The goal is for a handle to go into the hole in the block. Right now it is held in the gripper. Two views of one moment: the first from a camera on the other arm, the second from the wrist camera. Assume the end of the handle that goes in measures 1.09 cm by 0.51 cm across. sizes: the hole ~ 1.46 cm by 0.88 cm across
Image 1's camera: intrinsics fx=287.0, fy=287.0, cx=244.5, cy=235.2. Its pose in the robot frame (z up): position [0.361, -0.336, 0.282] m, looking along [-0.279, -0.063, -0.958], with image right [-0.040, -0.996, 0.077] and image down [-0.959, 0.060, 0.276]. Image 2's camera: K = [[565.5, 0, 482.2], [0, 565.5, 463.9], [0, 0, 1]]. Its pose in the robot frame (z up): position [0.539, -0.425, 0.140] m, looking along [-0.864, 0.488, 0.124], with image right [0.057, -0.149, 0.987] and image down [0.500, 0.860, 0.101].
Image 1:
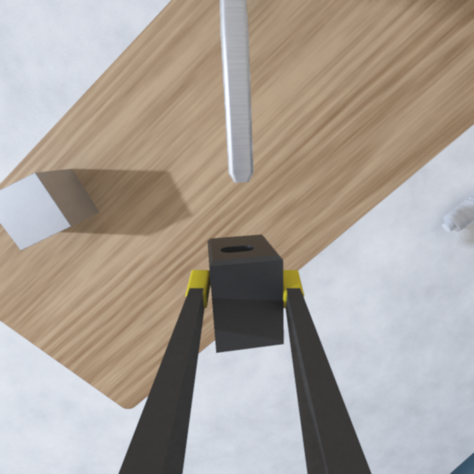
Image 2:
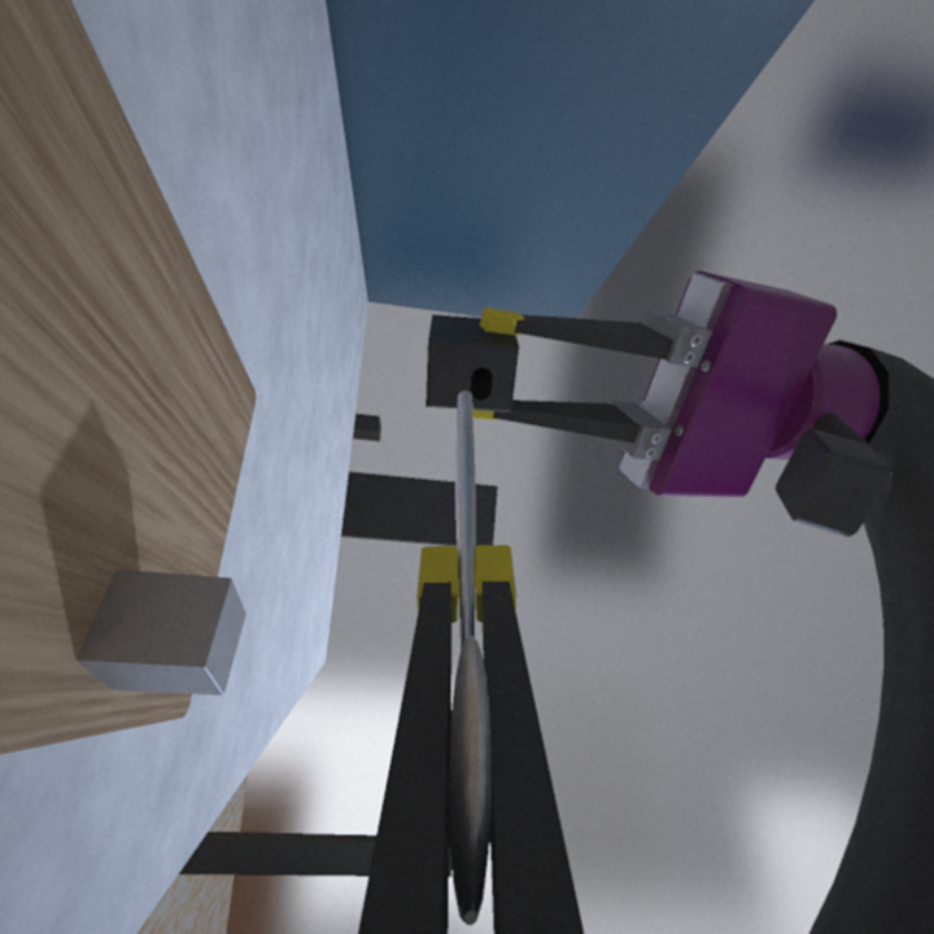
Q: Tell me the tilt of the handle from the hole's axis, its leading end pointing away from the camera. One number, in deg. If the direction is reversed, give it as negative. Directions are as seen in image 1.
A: 0
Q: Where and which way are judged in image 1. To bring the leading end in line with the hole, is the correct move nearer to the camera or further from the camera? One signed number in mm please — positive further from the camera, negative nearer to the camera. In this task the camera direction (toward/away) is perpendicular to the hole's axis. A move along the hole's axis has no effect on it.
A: -7.9
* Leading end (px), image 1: [241, 182]
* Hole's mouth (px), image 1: [237, 248]
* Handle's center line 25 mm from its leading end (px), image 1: [238, 120]
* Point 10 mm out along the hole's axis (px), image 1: [236, 226]
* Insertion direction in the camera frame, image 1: [0.04, 0.97, 0.26]
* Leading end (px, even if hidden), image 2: [464, 400]
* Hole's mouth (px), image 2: [481, 384]
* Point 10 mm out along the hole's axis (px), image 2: [482, 393]
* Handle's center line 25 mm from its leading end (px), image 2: [464, 431]
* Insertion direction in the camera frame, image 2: [-0.03, -0.50, 0.87]
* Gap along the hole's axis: 27.7 mm
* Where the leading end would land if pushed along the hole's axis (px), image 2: [464, 373]
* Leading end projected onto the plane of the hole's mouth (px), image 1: [244, 243]
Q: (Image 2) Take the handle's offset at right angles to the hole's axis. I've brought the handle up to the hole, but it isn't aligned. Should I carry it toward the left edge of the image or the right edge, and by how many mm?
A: The right edge, 6.9 mm
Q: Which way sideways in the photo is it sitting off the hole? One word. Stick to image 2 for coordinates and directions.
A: left
